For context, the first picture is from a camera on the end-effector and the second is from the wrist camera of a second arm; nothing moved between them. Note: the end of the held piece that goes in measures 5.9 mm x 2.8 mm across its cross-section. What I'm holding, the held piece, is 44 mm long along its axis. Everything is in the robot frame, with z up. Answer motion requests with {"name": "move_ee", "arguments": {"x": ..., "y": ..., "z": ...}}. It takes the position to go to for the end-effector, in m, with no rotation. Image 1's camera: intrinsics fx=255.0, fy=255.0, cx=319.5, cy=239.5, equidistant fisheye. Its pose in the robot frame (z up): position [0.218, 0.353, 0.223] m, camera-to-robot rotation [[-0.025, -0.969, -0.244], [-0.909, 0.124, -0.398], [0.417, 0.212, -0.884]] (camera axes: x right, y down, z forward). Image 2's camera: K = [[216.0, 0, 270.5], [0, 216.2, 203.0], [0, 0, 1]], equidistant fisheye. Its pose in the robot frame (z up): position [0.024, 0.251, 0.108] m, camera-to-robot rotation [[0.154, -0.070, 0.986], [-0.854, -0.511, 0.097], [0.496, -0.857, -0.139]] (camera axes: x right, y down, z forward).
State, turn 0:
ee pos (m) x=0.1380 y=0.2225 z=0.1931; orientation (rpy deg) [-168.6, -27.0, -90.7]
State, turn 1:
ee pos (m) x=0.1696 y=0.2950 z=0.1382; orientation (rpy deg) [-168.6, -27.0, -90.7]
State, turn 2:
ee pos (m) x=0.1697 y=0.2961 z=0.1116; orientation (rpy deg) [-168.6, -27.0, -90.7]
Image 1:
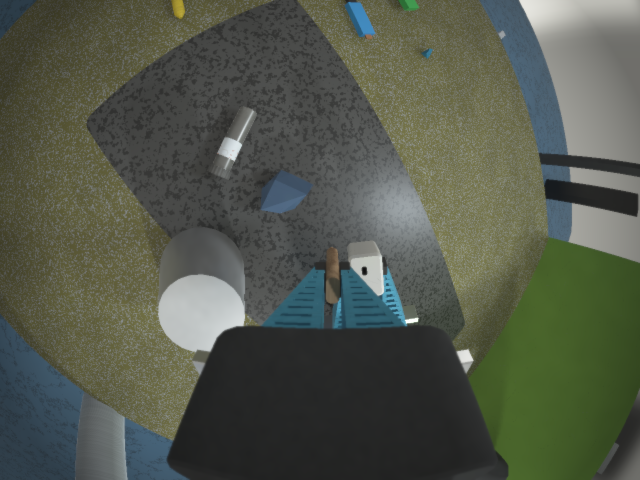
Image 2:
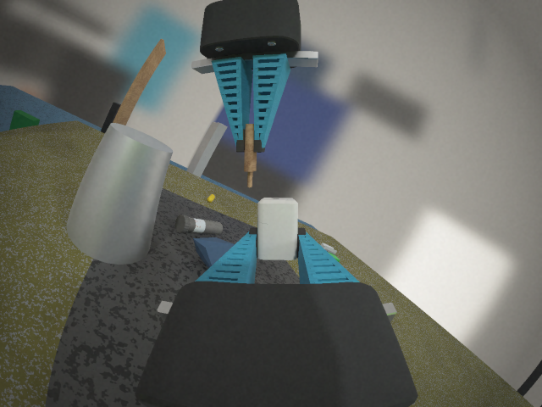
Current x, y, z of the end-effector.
x=0.1697 y=0.2961 z=0.1116
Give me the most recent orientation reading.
[-168.6, -27.0, -90.7]
